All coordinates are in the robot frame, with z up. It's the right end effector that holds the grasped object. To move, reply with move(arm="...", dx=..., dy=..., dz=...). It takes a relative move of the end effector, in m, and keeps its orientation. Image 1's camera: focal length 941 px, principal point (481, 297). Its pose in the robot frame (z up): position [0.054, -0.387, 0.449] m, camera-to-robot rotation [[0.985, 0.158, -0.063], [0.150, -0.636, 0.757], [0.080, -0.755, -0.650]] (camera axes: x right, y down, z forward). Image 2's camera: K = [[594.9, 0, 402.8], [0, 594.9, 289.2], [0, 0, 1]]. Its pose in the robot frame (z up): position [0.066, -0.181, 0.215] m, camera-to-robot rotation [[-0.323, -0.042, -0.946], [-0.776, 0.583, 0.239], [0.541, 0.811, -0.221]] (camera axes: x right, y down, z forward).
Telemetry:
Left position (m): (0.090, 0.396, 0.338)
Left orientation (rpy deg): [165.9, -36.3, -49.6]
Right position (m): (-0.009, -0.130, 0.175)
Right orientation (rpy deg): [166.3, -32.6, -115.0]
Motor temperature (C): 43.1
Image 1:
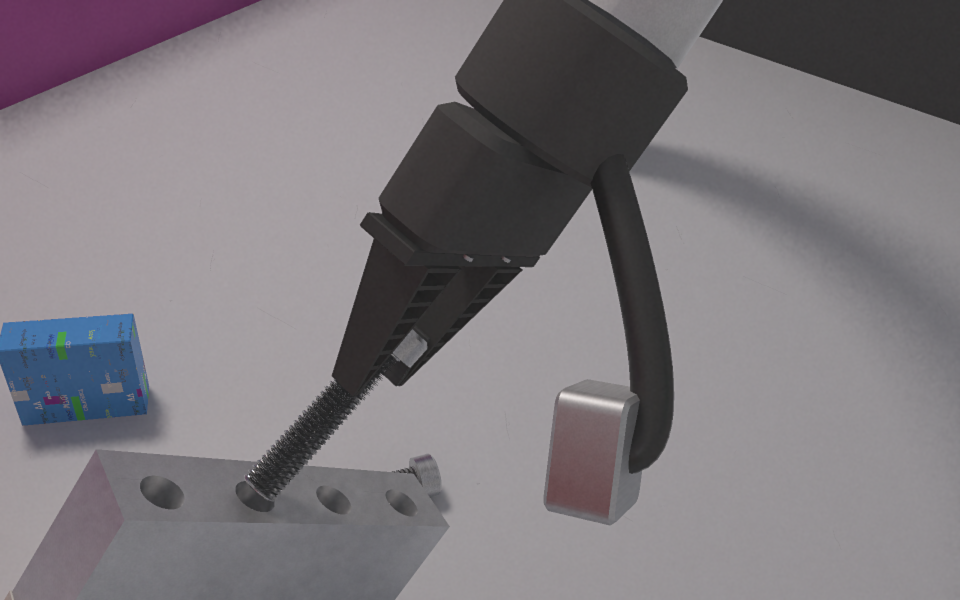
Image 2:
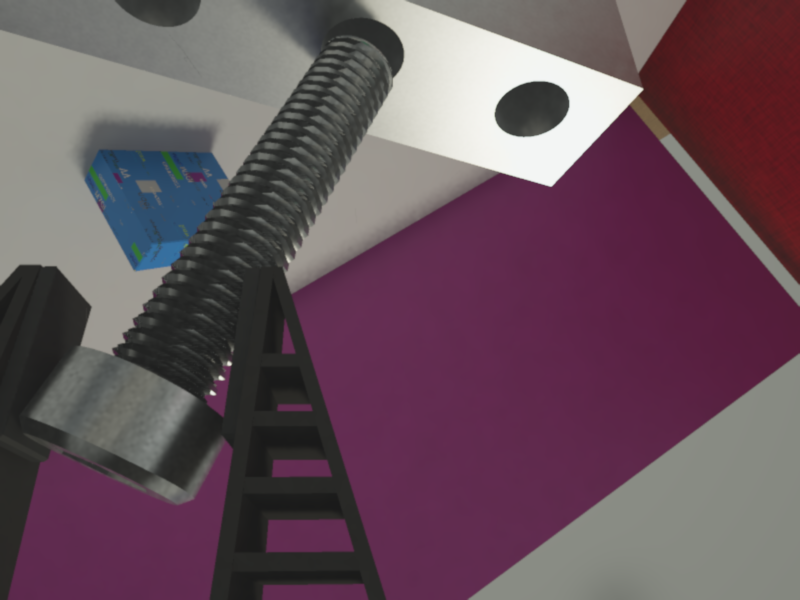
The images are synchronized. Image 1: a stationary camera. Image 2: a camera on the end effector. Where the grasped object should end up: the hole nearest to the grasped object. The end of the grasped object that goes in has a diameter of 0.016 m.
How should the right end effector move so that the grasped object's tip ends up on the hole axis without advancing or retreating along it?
move(arm="right", dx=0.000, dy=-0.001, dz=0.000)
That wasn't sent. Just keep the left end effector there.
move(arm="left", dx=0.000, dy=0.000, dz=0.000)
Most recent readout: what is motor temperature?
43.1 C
